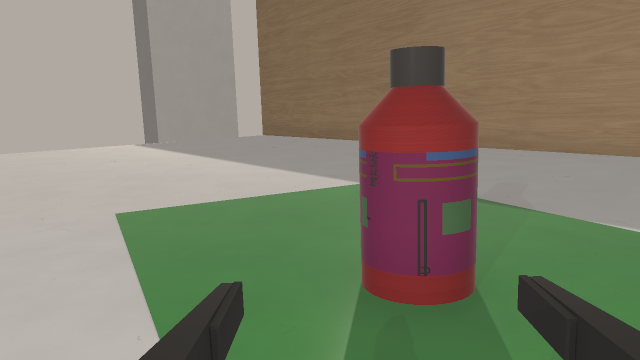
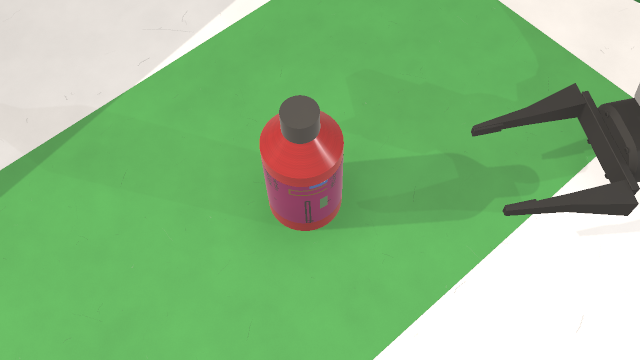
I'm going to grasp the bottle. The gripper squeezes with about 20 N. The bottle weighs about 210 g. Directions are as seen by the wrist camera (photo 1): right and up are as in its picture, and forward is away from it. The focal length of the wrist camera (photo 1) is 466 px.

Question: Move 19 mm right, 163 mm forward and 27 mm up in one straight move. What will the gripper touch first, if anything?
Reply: The bottle

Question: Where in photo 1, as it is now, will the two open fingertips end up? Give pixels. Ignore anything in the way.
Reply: [319, 185] and [432, 181]

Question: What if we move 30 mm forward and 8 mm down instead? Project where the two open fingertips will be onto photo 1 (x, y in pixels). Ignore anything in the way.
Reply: [259, 298] and [476, 294]

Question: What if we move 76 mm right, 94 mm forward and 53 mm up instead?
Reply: [445, 128] and [598, 123]
